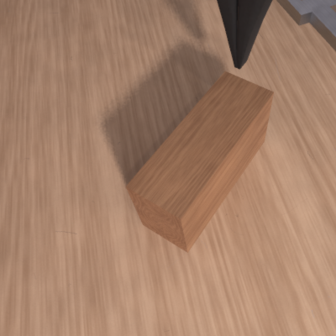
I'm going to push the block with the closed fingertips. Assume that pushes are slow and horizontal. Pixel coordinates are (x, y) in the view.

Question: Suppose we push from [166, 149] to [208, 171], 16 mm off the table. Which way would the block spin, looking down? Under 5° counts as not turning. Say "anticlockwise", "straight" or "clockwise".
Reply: straight
